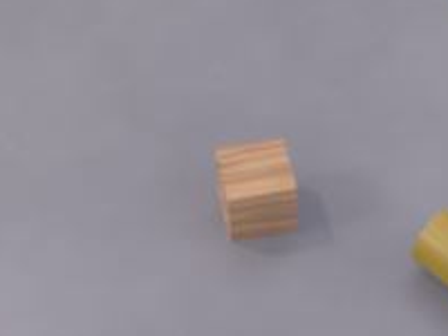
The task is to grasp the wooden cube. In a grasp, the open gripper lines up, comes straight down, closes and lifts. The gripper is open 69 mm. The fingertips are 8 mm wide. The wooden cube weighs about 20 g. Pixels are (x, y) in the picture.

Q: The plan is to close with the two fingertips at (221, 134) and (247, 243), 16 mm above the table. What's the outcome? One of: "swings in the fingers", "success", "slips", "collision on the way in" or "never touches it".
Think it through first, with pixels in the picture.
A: Way in: clear.
The fingers overlap it by 16 mm from their tips.
Width at the pads: 31 mm
Once gripped, the pads press on it head-on.
Weight: about 20 g
Center of mass: (256, 190), 10 mm horizontally from the middle of where it's gripped
The pads can hold that.
Answer: success
